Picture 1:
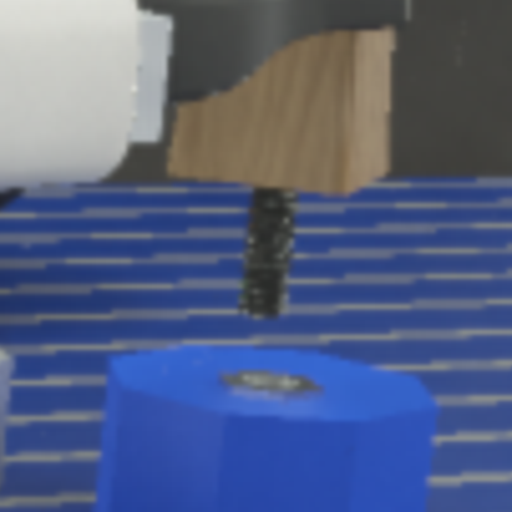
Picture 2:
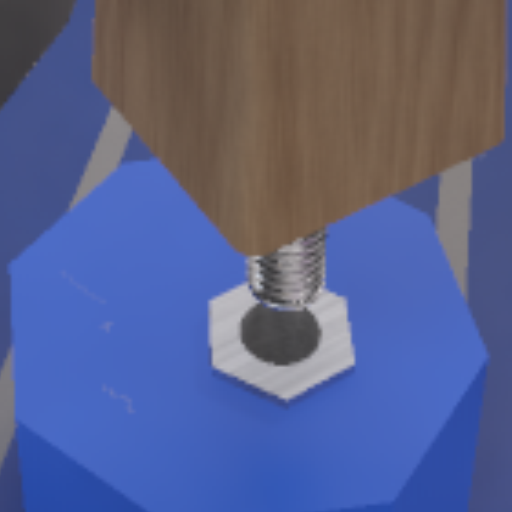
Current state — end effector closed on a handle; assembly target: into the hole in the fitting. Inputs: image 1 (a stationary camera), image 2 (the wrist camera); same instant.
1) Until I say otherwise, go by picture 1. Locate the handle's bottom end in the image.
(261, 314)
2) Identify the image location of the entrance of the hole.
(270, 381)
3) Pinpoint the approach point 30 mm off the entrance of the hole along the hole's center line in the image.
(290, 198)
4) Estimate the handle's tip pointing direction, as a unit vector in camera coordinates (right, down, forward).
[-0.04, 0.96, 0.27]
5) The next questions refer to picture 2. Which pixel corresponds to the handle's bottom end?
(285, 282)
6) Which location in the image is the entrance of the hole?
(280, 331)
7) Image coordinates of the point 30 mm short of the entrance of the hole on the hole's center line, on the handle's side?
(286, 113)
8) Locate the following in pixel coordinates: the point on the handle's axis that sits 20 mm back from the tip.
(290, 128)
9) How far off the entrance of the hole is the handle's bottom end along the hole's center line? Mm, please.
11.4 mm
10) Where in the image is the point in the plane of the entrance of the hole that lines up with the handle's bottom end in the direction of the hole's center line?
(282, 360)
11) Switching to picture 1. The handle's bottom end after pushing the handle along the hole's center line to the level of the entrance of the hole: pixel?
(253, 383)
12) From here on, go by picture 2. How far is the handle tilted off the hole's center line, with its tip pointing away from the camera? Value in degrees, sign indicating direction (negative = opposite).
0
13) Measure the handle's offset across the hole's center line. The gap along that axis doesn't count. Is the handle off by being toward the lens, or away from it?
Toward the lens, 3.7 mm.
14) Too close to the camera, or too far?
Too close.
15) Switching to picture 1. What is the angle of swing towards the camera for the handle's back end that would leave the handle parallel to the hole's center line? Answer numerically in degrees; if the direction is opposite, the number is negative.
0
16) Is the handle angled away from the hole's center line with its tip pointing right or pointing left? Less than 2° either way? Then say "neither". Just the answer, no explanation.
neither
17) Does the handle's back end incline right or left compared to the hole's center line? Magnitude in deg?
0°
